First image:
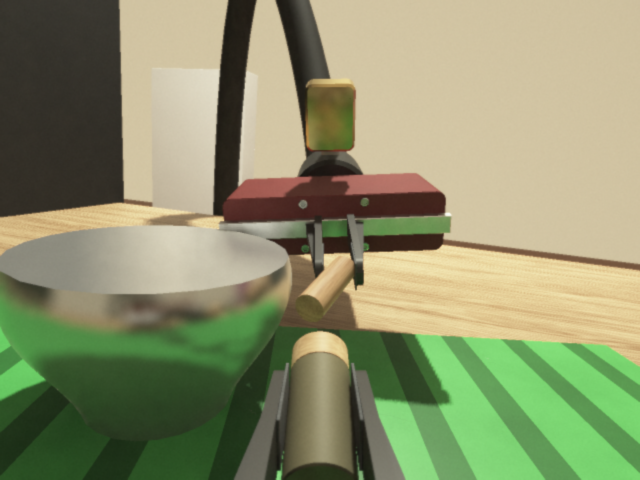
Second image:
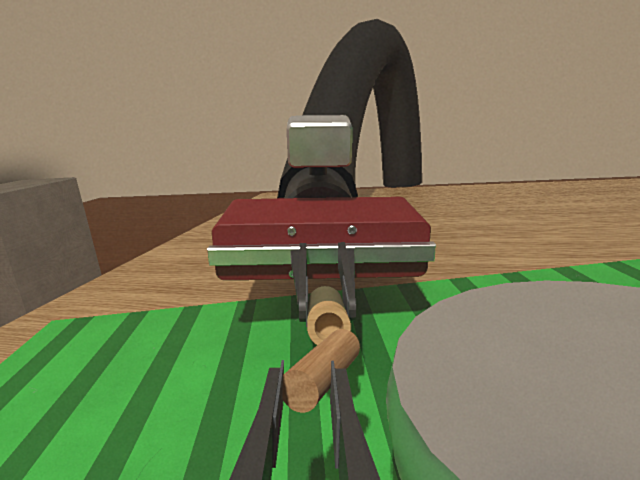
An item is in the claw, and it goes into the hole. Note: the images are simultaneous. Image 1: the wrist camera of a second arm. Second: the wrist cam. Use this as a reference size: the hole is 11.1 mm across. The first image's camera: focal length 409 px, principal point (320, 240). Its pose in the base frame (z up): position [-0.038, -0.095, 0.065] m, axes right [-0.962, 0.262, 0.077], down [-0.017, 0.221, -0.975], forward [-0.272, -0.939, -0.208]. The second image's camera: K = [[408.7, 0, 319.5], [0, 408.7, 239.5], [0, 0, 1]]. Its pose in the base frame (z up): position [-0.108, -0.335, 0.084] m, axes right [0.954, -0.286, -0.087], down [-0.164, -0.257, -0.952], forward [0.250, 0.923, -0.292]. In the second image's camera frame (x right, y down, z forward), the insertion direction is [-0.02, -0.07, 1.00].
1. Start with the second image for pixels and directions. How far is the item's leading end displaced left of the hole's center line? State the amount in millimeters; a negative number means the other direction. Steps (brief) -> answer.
Tip at (343, 345), hole at (329, 326)
Gap along the axis ≈ 22.8 mm
Pushed straight in, it lands at (338, 325)
Its miss has a component of 9.8 px right
Scale that way ≈ 2.65 px/mm
Offset = 9.8 / 2.65 = 3.7 mm
So: -3.7
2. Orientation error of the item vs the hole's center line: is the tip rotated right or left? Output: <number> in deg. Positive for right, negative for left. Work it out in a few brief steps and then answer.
Tip at (343, 345)
30 mm back along its center line: (304, 385)
If it were straight, that would be at (353, 384)
The difference has a component of 48.5 px left
At about 3.97 px/mm, that's 48.5 / 3.97 = 12.2 mm
Its rear end leans asin(12.2 / 30) = 24° that way, so its tip points right
So: 24
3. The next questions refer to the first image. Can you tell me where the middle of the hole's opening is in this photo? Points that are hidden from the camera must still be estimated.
(319, 353)
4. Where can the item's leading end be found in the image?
(309, 308)
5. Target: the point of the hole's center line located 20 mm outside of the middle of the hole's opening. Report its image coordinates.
(319, 314)
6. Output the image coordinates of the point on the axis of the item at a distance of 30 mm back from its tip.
(340, 271)
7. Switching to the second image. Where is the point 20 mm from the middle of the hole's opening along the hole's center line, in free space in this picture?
(331, 343)
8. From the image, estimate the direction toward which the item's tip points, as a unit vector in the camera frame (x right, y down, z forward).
[0.39, -0.10, 0.92]
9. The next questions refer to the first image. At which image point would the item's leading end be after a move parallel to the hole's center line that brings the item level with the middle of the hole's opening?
(307, 353)
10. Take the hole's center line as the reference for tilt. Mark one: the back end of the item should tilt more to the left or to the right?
left
